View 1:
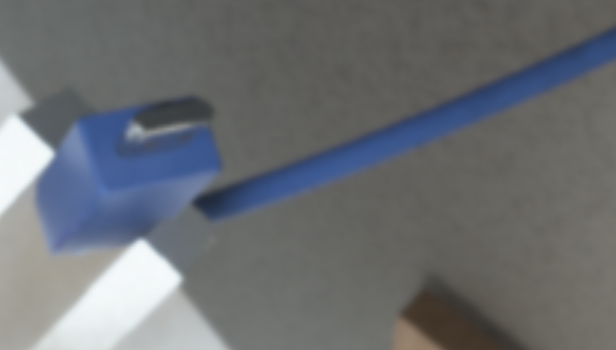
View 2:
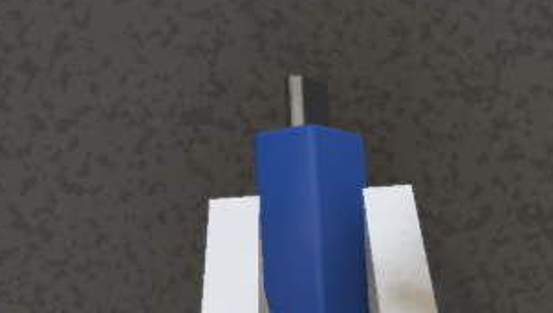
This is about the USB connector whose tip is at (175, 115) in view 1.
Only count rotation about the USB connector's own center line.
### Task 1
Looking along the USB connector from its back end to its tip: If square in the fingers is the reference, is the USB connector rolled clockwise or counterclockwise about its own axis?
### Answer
counterclockwise
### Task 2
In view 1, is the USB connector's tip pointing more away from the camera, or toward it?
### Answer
toward
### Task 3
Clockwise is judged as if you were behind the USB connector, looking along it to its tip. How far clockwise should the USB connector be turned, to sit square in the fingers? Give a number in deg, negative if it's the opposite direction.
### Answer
31
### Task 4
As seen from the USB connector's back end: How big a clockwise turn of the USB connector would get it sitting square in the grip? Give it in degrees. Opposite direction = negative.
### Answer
31
